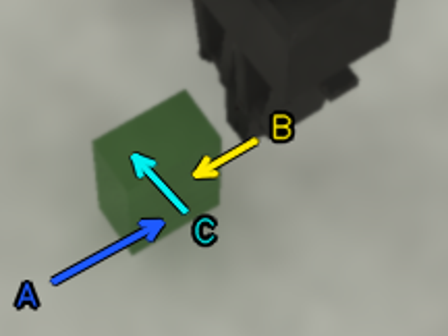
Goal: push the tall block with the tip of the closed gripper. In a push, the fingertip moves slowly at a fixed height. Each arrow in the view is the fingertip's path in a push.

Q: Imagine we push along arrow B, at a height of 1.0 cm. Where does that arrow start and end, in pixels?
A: From (254, 141) to (196, 174)

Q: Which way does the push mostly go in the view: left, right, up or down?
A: left

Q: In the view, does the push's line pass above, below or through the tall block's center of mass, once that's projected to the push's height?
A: Through it

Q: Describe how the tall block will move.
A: It slides along with almost no turn.
